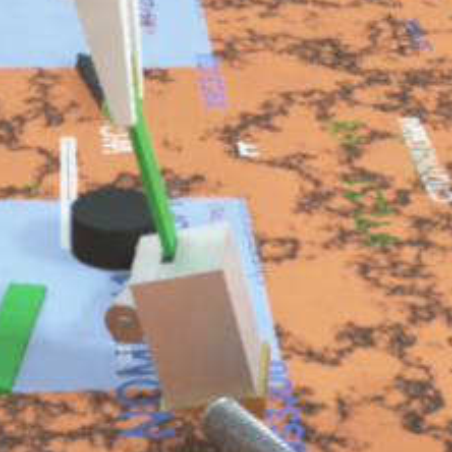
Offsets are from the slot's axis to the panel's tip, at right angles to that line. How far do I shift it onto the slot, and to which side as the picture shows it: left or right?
1.5 mm to the left
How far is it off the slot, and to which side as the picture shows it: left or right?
1.5 mm to the right
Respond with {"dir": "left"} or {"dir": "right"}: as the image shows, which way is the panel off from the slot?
{"dir": "right"}
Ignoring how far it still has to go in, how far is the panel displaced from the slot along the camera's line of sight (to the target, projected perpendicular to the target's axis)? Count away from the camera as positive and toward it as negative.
+4.6 mm
